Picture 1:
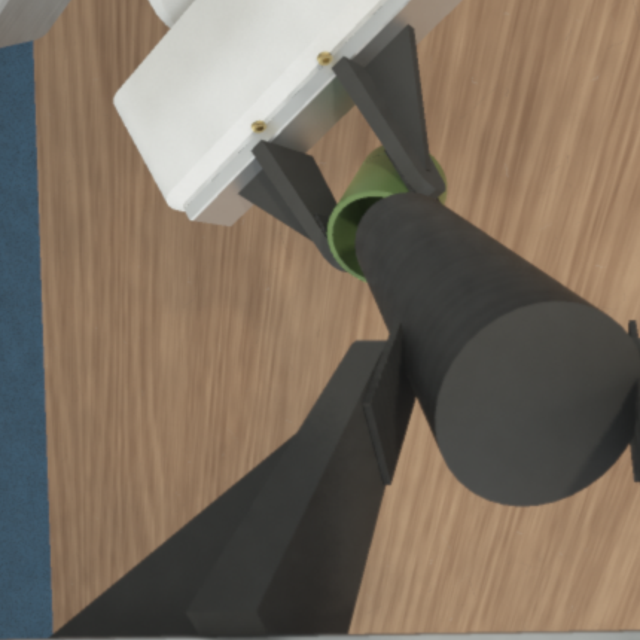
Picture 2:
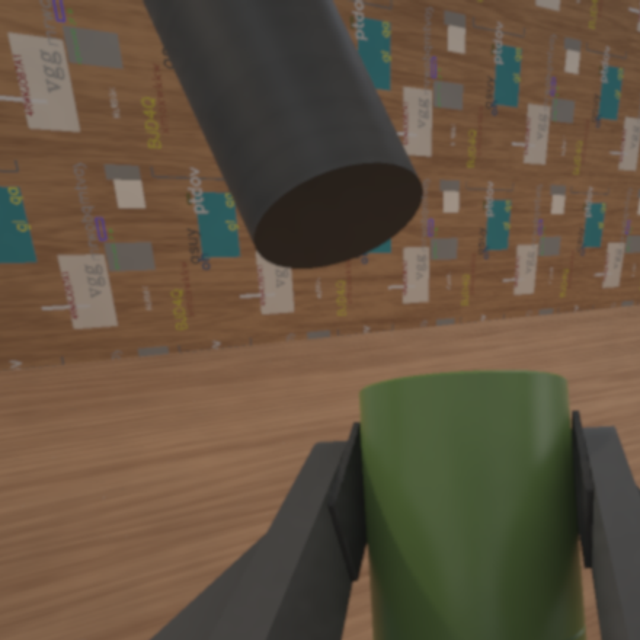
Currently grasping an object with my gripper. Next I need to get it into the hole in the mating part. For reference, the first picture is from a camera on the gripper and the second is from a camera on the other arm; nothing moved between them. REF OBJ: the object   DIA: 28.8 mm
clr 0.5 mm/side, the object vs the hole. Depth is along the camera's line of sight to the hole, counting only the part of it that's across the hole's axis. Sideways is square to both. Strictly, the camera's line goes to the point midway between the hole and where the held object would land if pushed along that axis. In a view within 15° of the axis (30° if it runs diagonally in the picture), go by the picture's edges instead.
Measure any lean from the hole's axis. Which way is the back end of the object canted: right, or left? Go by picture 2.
It's canted left.

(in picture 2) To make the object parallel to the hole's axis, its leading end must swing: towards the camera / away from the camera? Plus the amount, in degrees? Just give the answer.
away, 6°

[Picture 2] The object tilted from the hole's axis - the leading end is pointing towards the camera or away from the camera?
towards

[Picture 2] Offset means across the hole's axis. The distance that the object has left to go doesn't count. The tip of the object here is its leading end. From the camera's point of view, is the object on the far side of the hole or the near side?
The far side
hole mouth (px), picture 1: (381, 241)
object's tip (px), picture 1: (410, 245)
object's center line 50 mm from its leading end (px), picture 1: (449, 292)
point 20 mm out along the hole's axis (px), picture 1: (369, 269)
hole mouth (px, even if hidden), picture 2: (464, 386)
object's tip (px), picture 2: (342, 220)
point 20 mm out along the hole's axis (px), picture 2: (456, 264)
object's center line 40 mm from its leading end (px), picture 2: (245, 15)
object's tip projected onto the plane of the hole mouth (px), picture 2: (352, 395)
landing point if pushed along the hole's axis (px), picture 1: (422, 206)

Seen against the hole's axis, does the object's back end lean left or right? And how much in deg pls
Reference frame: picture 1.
right, 11°
